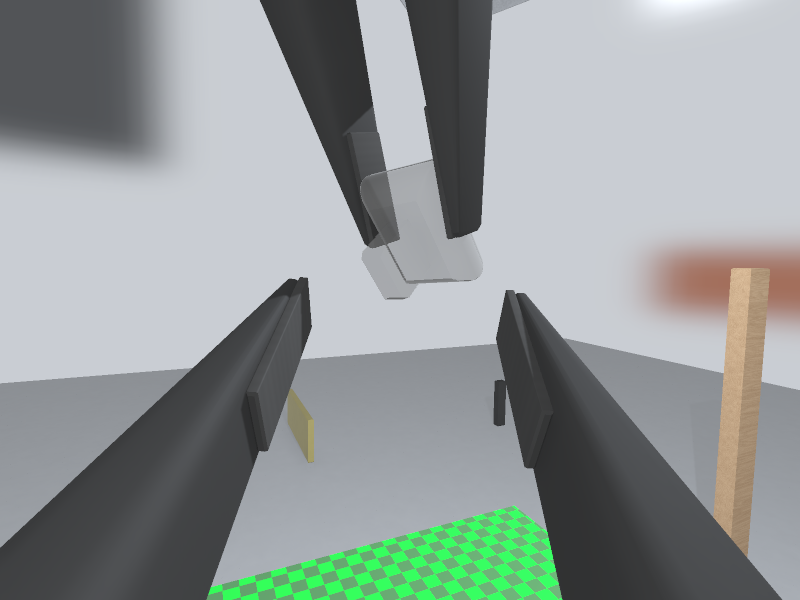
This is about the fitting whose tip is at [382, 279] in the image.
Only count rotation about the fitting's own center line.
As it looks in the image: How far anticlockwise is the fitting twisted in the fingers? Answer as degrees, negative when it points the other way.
0
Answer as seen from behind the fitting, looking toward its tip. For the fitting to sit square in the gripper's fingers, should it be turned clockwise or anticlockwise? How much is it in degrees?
0°
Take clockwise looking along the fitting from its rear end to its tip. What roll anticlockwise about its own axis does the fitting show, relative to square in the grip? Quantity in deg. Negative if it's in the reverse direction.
0
